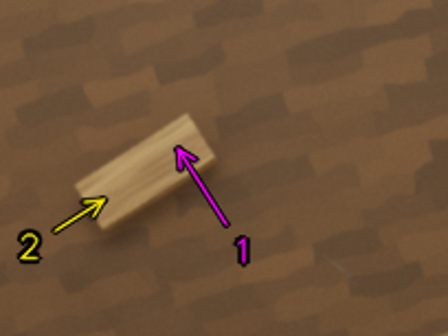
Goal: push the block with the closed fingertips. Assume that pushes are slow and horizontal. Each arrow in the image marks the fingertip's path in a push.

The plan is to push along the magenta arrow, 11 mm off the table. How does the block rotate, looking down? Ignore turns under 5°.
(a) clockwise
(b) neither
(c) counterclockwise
c
